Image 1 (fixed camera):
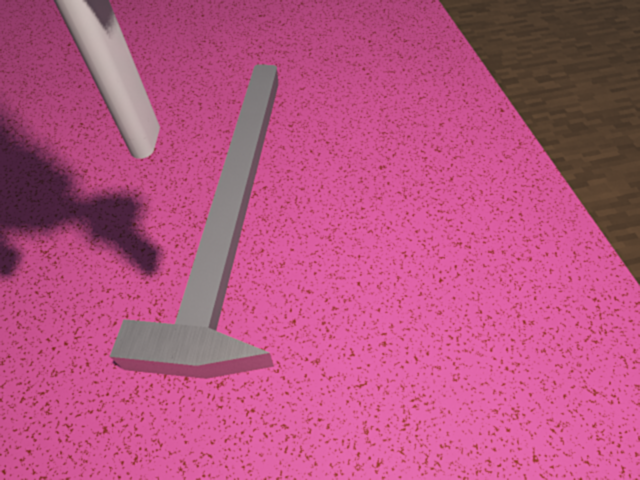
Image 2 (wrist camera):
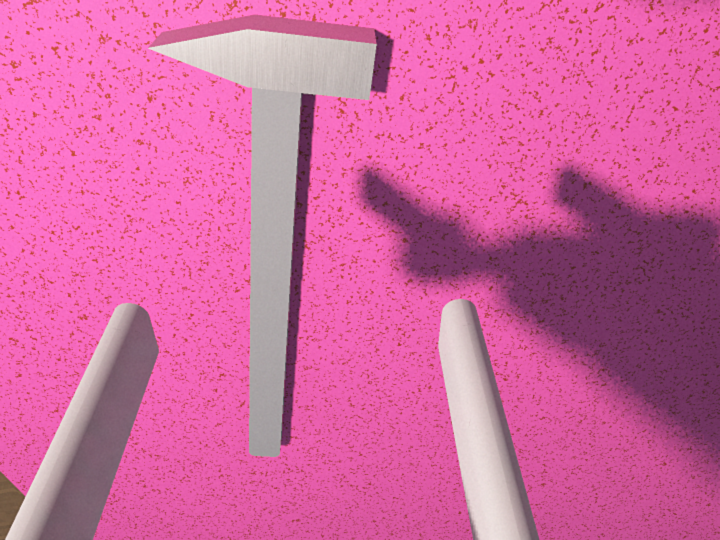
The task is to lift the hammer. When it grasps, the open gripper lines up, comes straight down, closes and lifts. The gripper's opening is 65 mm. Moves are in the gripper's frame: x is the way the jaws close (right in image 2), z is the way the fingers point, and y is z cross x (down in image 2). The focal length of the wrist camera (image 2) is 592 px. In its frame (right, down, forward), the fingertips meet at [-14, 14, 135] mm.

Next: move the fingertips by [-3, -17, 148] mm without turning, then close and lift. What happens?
A finger hits the hammer on the way in.

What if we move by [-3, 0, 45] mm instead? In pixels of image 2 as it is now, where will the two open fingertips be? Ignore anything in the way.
[185, 224] and [410, 222]

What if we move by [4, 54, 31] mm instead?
[224, 387] and [424, 385]
